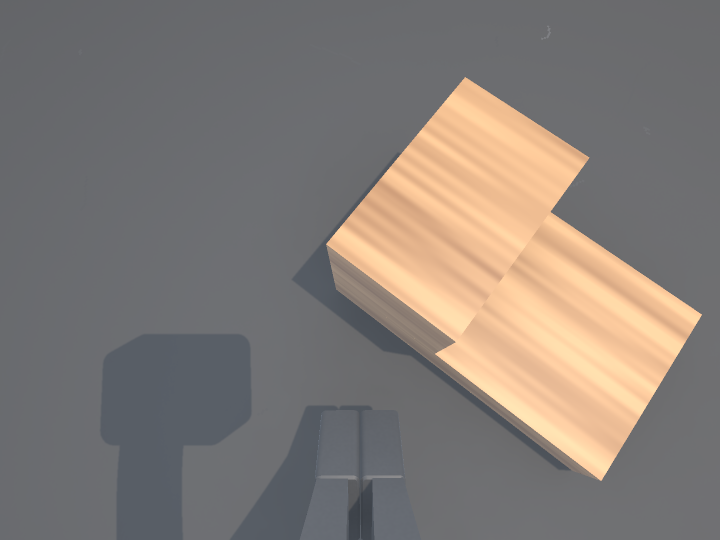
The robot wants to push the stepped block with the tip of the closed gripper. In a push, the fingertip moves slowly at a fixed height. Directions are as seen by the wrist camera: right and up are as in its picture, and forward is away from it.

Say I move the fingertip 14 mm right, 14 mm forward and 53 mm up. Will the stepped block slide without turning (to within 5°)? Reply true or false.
false

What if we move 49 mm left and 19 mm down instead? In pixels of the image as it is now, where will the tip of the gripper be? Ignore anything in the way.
[163, 515]

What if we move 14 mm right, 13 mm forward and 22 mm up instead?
[410, 345]

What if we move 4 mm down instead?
[359, 454]

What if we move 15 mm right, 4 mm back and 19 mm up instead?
[422, 368]
